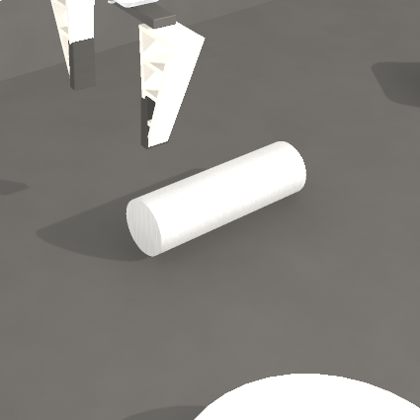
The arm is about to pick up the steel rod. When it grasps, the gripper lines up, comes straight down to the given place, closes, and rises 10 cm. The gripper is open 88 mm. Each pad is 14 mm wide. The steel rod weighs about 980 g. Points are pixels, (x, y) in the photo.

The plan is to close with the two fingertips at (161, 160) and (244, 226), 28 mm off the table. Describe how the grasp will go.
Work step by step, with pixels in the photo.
Way in: clear.
The fingers overlap it by 8 mm from their tips.
They meet a corner or a slope.
That's too steep for friction to hold.
Answer: It slips out of the fingers as they lift.
